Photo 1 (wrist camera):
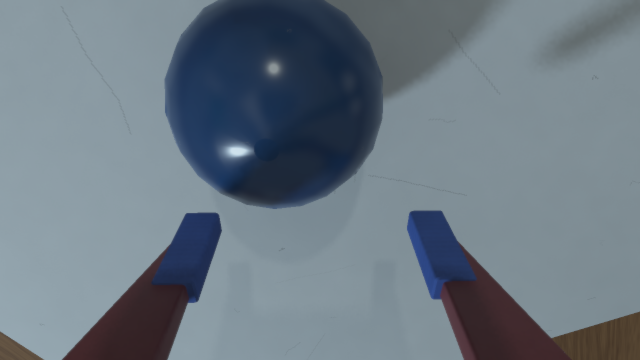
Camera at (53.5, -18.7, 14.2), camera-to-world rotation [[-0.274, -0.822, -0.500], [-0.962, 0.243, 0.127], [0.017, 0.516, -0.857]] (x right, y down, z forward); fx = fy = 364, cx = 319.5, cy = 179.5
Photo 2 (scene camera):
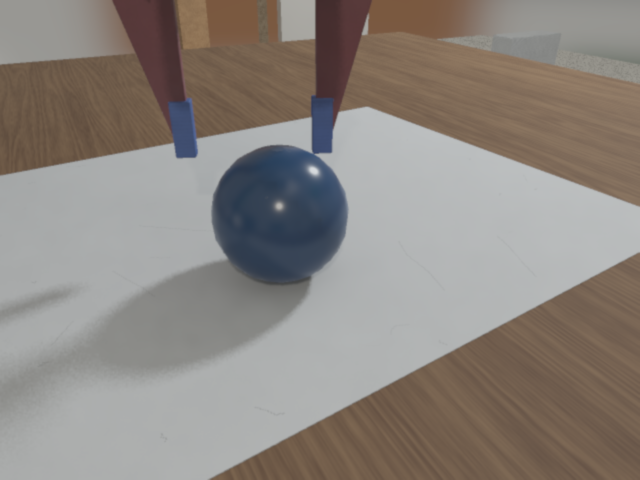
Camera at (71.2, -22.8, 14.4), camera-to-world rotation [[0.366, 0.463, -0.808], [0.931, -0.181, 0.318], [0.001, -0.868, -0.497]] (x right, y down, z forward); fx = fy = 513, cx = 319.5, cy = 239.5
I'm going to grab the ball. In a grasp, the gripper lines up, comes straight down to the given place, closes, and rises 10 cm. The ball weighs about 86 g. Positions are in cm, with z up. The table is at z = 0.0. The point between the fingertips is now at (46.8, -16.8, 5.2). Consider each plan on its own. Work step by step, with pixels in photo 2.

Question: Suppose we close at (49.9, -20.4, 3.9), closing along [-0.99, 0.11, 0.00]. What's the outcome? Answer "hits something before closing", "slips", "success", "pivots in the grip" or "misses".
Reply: Open fingertips: (193, 188) and (200, 244)
Their height above the table: 3.9 cm
Way in: clear.
Between the pads: nothing. They close 0.5 cm to the side of it.
Answer: misses

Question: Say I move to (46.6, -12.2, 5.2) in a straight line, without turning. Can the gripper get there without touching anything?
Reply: Path of the gripper's tip: (255, 153) to (335, 141)
Height above the table: 5.2 cm to 5.2 cm
Nothing is in the way.
Answer: Yes
